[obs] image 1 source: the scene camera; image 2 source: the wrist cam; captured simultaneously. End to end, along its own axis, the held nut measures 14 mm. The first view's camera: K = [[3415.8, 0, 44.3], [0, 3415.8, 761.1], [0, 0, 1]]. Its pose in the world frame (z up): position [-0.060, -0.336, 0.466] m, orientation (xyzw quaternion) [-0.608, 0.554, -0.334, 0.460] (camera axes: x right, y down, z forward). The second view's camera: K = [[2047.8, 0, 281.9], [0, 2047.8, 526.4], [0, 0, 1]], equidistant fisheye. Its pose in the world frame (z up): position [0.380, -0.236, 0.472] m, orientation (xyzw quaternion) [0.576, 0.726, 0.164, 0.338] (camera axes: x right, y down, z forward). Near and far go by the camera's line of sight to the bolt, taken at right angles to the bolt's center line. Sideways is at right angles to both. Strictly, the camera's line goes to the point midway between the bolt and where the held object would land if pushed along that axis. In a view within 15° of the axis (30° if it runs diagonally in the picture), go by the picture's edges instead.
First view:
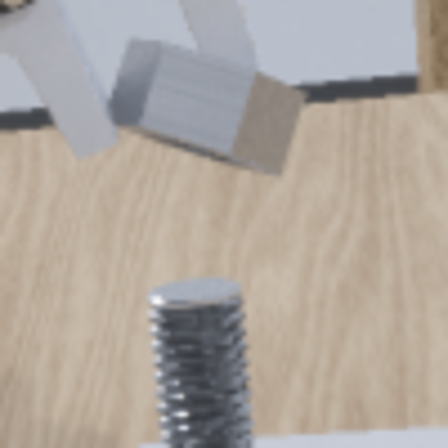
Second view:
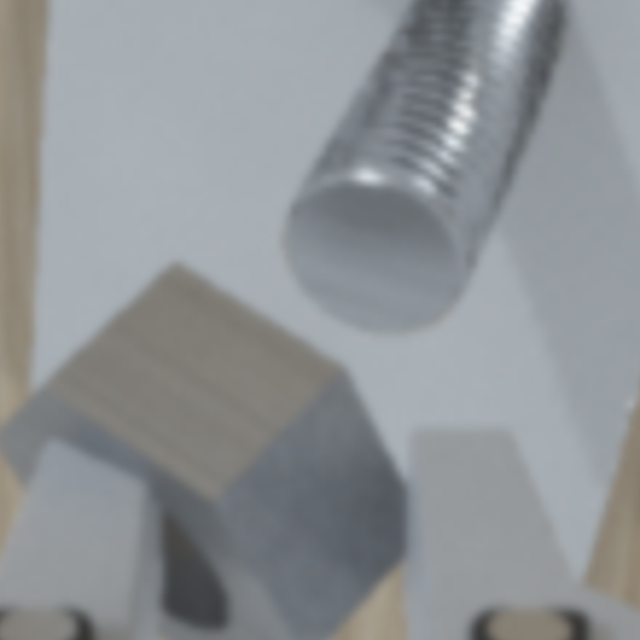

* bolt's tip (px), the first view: [194, 289]
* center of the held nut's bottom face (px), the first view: [191, 149]
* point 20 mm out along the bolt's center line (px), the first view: [183, 165]
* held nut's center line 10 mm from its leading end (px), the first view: [210, 87]
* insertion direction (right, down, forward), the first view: [0.10, 0.93, 0.35]
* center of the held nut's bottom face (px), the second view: [267, 420]
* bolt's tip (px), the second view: [372, 258]
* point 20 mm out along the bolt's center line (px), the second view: [298, 404]
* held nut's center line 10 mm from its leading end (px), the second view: [176, 512]
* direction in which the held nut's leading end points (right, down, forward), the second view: [0.64, -0.66, 0.39]
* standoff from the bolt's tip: 23 mm
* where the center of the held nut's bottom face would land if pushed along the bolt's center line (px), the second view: [354, 254]
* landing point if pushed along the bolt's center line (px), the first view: [203, 288]
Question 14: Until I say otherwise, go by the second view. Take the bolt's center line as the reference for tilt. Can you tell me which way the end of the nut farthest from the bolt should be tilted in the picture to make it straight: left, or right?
Right
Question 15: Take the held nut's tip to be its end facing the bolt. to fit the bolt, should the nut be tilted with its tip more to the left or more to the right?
left
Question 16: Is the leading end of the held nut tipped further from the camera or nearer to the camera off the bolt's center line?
nearer
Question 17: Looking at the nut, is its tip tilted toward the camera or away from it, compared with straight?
toward
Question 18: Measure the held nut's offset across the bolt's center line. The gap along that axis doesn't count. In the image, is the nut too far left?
Yes
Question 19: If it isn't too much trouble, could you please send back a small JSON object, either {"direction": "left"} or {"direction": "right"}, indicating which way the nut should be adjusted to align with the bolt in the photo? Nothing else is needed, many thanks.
{"direction": "right"}
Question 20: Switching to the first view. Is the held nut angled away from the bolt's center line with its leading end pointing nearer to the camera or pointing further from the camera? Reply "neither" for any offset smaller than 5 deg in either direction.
nearer
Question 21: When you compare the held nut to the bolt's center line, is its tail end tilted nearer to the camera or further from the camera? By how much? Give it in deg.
further, 14 deg
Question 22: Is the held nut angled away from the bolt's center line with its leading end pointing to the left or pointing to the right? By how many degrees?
left, 23 deg
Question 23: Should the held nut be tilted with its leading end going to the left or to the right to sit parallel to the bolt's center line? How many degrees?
right, 23 deg
